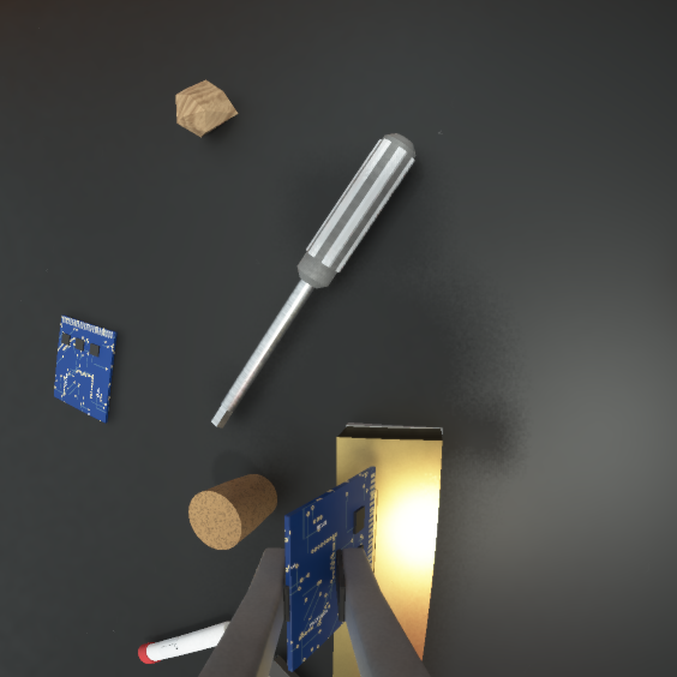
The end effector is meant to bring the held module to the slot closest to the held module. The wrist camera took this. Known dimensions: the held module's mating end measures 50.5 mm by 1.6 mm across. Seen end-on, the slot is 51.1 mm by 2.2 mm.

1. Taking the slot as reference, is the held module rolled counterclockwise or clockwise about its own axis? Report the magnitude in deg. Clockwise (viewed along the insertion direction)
0°
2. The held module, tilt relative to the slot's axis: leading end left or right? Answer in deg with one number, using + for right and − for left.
16
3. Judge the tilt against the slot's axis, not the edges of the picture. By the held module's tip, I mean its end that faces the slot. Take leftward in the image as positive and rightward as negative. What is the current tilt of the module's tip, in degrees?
-16°
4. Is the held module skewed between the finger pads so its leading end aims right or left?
right
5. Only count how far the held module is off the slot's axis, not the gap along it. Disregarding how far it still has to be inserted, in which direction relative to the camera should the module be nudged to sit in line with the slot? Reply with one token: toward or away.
away
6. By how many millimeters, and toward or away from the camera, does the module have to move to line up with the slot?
10.4 mm away from the camera.
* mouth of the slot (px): (371, 554)
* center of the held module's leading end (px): (371, 534)
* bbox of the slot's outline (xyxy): [365, 490, 376, 610]
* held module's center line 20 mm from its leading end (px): (344, 557)
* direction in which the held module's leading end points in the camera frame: [0.52, 0.01, 0.86]
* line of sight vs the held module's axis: 34°
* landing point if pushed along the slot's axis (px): (373, 528)
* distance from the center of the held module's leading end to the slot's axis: 10.6 mm
